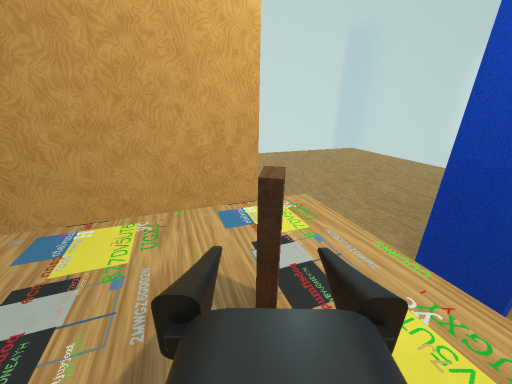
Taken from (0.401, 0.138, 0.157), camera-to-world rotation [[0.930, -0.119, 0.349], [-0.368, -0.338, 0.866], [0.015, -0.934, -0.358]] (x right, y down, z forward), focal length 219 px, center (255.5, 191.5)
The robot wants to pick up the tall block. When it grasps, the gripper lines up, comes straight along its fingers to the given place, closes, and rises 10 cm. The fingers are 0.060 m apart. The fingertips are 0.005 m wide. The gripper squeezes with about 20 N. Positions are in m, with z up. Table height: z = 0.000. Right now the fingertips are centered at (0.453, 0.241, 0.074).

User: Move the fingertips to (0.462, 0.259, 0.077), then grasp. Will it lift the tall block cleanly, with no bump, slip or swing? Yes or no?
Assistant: Yes

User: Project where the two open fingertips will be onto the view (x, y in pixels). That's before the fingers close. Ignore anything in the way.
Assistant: (228, 228) and (312, 229)

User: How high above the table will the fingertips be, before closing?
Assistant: 0.077 m
